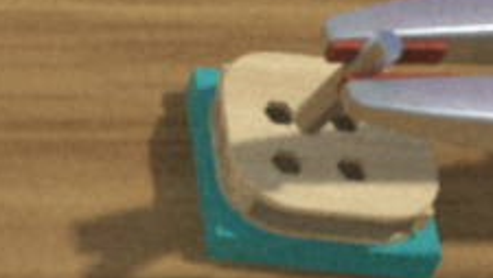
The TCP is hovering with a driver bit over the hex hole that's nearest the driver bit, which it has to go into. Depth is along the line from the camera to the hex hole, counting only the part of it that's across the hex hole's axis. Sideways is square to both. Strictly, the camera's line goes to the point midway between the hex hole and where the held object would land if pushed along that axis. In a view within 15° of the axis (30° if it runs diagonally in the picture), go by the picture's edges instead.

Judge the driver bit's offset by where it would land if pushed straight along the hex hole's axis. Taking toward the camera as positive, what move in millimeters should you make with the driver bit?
-4.1 mm

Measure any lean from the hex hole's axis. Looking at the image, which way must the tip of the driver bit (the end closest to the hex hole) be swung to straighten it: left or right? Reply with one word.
right

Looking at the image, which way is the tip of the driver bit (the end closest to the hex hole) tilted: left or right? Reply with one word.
left

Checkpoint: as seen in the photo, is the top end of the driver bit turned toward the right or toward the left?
right

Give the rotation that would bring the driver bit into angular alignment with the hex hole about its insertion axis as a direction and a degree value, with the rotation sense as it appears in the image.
clockwise 8 deg

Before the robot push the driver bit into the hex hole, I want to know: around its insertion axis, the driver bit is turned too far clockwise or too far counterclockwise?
Too far counterclockwise

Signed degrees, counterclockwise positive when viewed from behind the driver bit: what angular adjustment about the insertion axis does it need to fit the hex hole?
-8
